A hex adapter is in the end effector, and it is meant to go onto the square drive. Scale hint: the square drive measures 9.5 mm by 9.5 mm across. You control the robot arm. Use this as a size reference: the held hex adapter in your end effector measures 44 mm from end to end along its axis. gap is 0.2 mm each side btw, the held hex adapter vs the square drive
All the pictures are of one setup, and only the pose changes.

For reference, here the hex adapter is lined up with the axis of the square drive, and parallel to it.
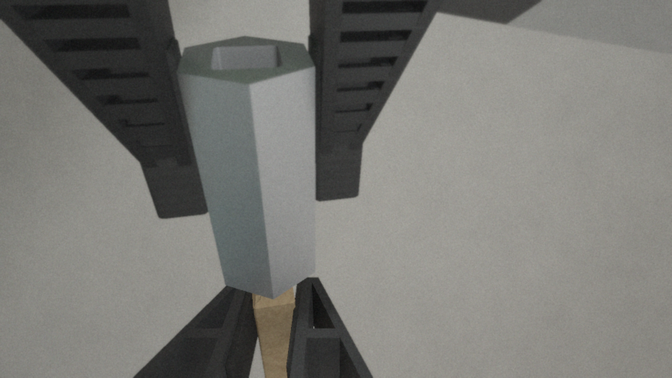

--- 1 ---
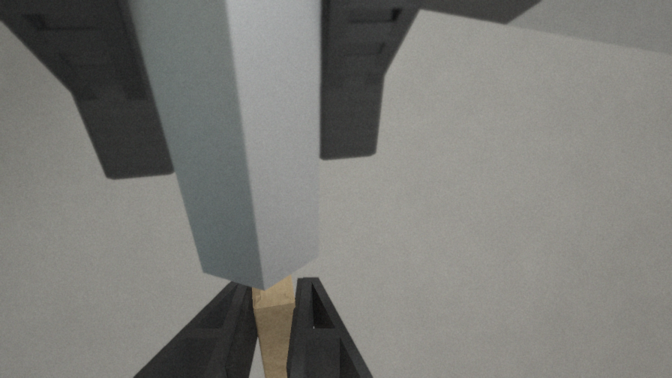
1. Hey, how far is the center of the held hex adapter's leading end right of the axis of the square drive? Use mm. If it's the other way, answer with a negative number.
-1.3

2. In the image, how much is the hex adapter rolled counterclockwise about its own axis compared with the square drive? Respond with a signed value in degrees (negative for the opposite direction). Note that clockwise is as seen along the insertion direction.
0.0
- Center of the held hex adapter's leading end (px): (260, 242)
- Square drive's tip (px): (272, 283)
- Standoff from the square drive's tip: 23.6 mm

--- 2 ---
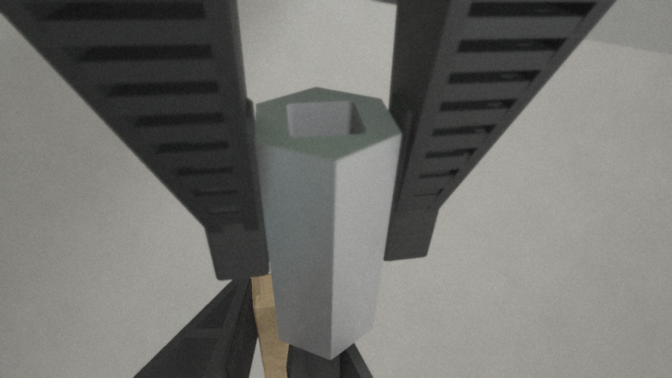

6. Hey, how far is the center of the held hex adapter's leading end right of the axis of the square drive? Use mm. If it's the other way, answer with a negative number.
+10.9

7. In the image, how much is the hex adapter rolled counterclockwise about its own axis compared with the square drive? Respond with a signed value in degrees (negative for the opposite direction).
-3.6
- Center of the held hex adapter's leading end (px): (323, 311)
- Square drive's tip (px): (272, 283)
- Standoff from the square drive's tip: 3.3 mm

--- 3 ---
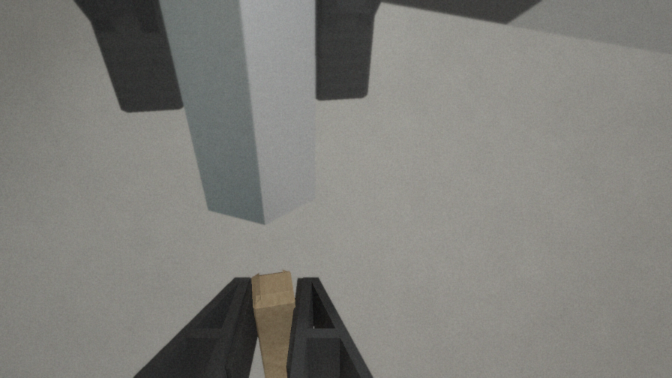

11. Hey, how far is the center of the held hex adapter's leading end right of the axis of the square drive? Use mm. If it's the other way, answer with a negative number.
0.0

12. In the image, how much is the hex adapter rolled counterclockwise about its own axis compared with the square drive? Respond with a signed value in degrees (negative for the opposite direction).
0.0
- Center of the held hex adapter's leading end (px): (261, 187)
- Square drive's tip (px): (272, 283)
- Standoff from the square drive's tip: 28.2 mm

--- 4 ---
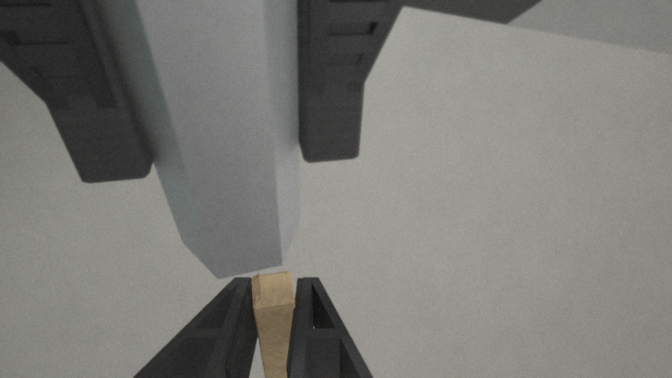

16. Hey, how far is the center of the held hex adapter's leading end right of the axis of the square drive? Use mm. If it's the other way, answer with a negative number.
-4.3

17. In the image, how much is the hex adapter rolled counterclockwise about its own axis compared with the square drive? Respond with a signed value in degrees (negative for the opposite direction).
-24.7
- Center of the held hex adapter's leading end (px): (243, 231)
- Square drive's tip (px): (272, 283)
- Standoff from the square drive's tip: 21.8 mm
